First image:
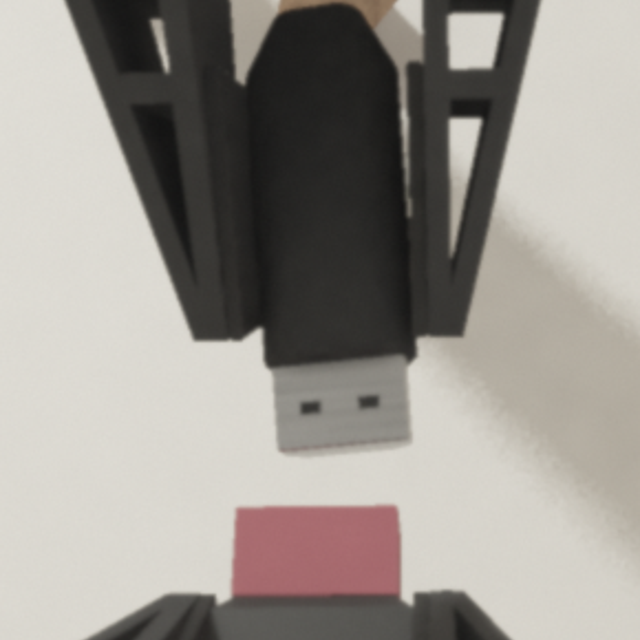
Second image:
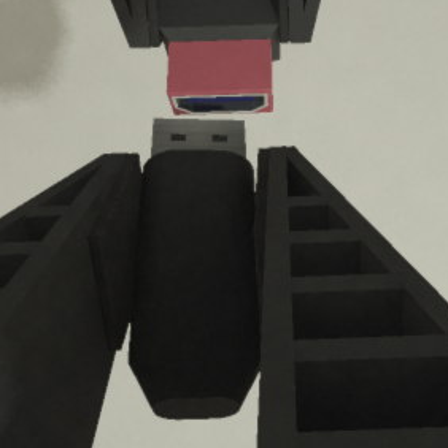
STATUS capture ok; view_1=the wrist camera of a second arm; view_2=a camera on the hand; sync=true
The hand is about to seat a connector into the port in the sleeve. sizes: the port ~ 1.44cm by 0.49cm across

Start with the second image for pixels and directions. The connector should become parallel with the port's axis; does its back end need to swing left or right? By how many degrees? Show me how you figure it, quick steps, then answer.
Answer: Tip at x=199, y=128
30 mm back along its center line: x=197, y=293
If it were straight, that would be at x=193, y=317
The difference has a component of 4.7 px right
At about 7.49 px/mm, that's 4.7 / 7.49 = 0.6 mm
Its back end leans asin(0.6 / 30) = 1° that way, so its tip points left
Answer: Left, 1°
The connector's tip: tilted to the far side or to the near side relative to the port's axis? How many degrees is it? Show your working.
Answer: If it were straight, the connector would be seen about 62° from end-on
It's seen about 45° from end-on
Its back end leans 62 - 45 = 17° to the near side, so its tip points to the far side
Answer: Far side, 17°
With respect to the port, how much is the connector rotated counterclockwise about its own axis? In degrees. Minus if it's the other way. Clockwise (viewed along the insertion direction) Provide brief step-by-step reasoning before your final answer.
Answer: Across its tip, its midline runs from x=153, y=127 to x=243, y=129
Matched to the port, that would run from x=154, y=131 to x=243, y=124
So it's rolled about 8° clockwise
Answer: -8
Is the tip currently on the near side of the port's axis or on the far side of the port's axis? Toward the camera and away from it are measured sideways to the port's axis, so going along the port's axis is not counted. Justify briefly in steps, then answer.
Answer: The second image: tip at x=199, y=128, port at x=221, y=104
The first image: tip at x=347, y=450, port at x=321, y=518
Let g be the gap along the axis, d the offset away from the second image's camera, and s the offset to the right in the second image
s ≈ -3.4 mm
In the second image it looks 3.9 mm out along the axis: 0.87 g + 0.5 d + 0.01 s = 3.9
In the first image it looks 7.3 mm out along the axis: 0.91 g - 0.4 d - 0.1 s = 7.3
Solving: g = 6.3 mm, d = -3.1 mm
Answer: Near side
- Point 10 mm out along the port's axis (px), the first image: x=323, y=435
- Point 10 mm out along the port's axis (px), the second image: x=220, y=158
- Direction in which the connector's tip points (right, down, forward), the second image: [-0.07, -0.76, 0.65]
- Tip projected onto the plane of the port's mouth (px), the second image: x=200, y=93
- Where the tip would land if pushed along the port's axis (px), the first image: x=346, y=504
